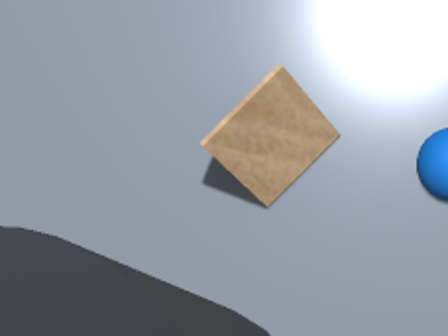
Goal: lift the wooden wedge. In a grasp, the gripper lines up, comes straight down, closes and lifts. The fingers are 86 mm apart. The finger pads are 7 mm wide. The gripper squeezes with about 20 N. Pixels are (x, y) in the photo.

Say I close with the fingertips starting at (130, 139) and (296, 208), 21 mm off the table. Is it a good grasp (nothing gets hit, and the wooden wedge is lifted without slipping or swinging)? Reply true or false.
false
